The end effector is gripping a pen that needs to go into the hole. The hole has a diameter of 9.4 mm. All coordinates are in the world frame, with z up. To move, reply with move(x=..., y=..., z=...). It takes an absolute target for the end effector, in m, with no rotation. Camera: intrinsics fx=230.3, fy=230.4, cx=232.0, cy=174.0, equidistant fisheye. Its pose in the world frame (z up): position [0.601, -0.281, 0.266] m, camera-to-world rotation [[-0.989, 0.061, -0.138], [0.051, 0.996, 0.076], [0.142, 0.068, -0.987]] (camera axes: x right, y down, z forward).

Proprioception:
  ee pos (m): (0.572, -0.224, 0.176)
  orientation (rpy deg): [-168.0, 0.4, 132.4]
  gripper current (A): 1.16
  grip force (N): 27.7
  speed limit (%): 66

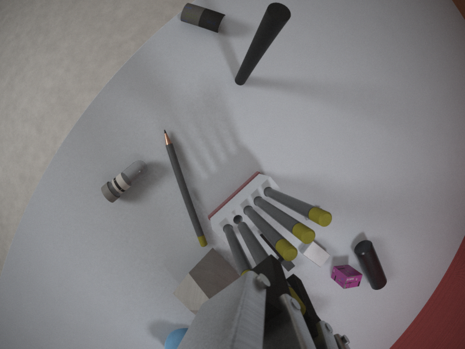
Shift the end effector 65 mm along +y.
move(x=0.572, y=-0.159, z=0.176)
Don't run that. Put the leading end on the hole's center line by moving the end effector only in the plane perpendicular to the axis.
move(x=0.572, y=-0.224, z=0.176)
